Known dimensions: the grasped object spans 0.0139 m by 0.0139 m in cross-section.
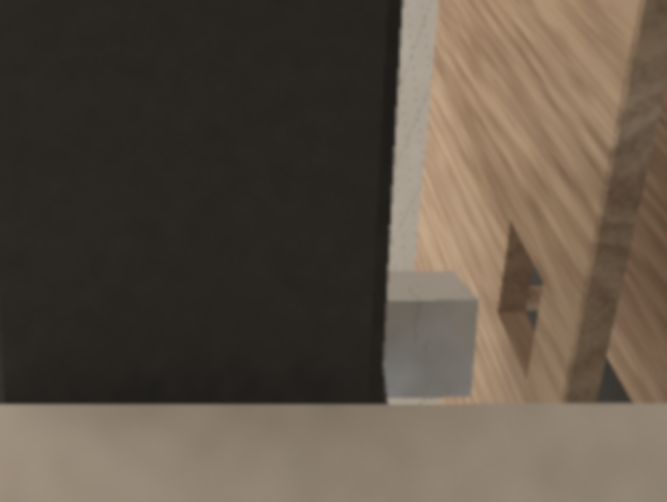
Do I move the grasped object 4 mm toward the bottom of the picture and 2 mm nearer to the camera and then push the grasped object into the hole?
Not yet. That move goes the wrong way. Turn the grasped object 16° clockwise, as seen from its rear end. Shift the grasped object 4 mm toward the top of the picture and 2 mm nearer to the camera. Then guide it straight in.
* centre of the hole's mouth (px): (518, 298)
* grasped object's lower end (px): (461, 332)
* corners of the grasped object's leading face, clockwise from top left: (452, 270), (478, 300), (471, 397), (446, 360)
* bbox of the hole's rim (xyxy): [497, 220, 543, 379]
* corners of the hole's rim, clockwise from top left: (510, 220), (543, 282), (526, 379), (497, 312)
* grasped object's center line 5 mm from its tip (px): (425, 332)
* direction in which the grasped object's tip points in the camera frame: [1.00, 0.00, -0.01]
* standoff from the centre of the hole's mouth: 7 mm
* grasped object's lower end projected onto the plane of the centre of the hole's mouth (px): (515, 330)
